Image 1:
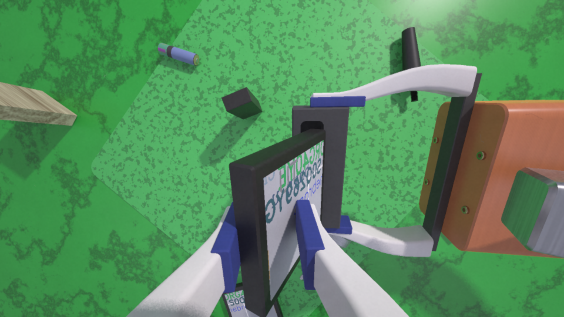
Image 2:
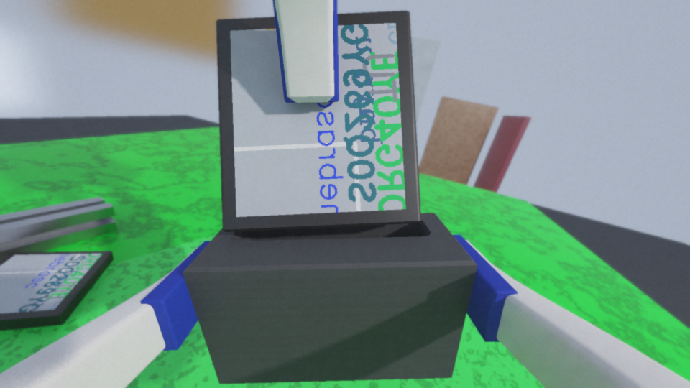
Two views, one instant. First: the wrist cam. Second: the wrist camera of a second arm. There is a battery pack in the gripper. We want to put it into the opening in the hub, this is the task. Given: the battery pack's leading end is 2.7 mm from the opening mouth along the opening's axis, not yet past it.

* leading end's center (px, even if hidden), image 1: (316, 179)
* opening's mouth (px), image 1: (310, 174)
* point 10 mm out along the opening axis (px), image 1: (311, 179)
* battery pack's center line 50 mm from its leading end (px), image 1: (279, 217)
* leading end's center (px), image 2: (323, 226)
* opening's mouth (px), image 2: (331, 228)
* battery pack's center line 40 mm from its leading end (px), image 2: (318, 116)
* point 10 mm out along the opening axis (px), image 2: (330, 204)
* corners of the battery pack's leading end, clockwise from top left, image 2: (224, 232), (236, 229), (412, 221), (419, 223)
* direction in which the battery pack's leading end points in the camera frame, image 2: [0.05, 1.00, -0.03]
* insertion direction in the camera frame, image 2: [0.02, 0.92, 0.39]
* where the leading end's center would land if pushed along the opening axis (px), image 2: (323, 233)
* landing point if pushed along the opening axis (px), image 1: (315, 178)

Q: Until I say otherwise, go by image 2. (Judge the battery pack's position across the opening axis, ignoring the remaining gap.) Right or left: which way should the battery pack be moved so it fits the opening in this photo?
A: right

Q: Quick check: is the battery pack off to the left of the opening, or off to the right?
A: It's off to the left.

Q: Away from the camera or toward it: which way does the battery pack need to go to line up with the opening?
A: away

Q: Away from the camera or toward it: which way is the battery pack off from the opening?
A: toward

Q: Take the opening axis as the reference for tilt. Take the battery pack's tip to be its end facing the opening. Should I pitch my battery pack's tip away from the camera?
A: Yes.

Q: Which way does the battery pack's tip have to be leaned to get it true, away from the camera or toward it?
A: Away
